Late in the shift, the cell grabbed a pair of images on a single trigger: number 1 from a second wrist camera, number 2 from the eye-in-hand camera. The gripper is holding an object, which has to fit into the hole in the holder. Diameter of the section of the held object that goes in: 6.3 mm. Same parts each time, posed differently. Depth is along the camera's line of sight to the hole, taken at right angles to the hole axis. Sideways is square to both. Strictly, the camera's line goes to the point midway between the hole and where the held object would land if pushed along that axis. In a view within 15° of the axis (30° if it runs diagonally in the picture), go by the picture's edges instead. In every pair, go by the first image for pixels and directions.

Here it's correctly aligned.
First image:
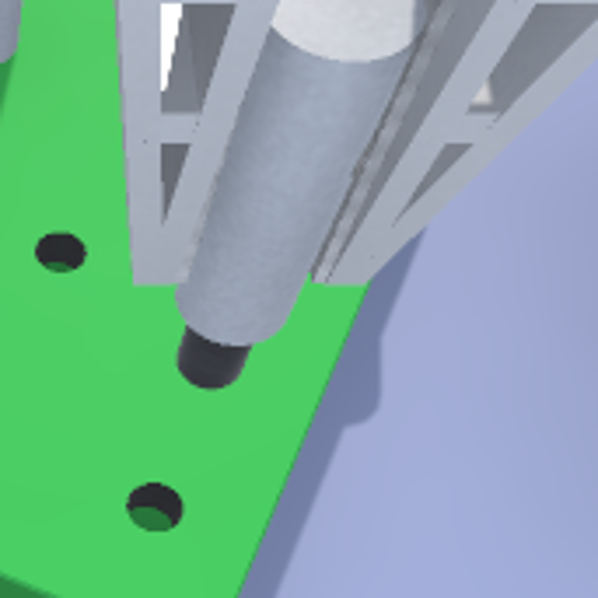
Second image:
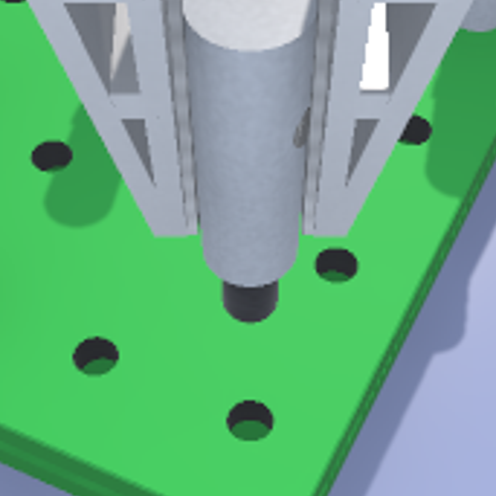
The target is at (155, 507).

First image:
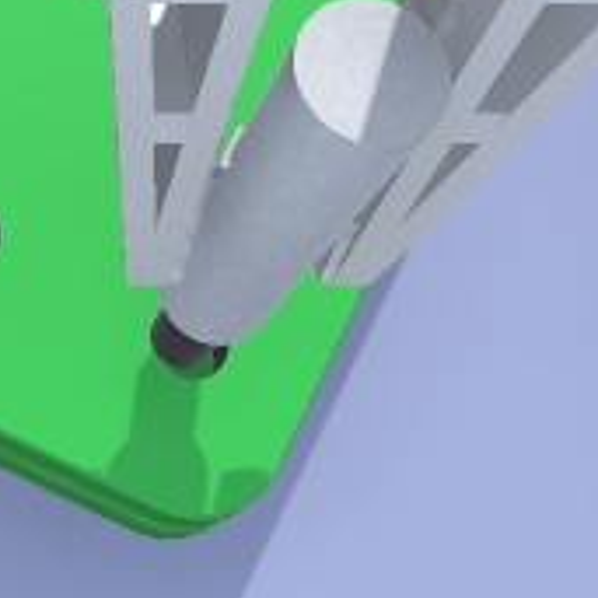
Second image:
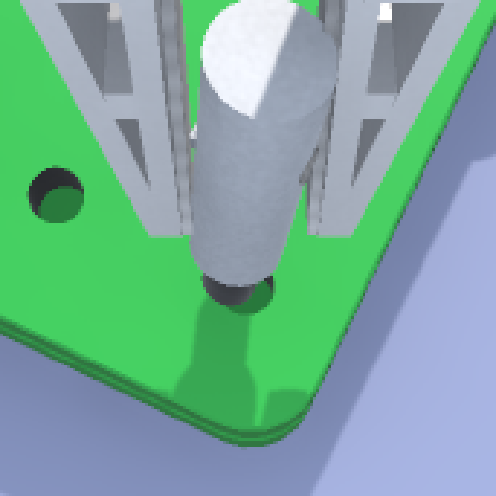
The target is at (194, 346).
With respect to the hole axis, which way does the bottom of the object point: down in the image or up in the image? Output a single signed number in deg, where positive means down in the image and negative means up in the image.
9

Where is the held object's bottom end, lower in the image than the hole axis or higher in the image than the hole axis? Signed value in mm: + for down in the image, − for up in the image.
0.1

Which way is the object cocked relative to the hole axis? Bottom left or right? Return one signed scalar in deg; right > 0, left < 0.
-6
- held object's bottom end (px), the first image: (180, 338)

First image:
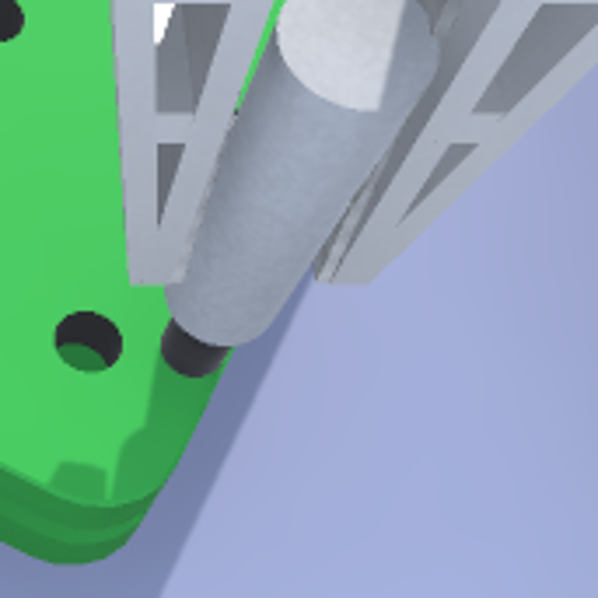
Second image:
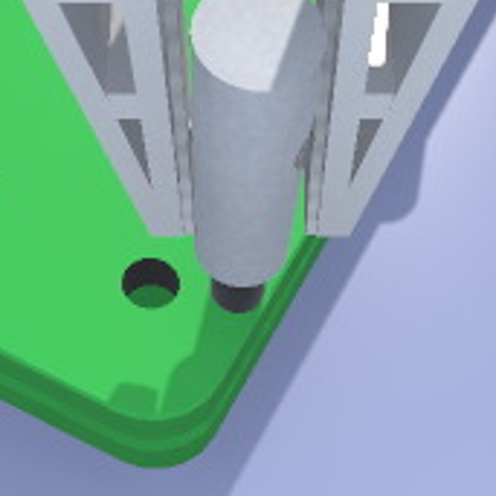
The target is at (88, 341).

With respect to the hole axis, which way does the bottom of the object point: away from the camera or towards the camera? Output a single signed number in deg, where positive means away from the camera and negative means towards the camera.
2

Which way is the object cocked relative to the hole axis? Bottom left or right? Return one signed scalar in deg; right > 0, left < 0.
0
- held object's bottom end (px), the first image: (191, 349)
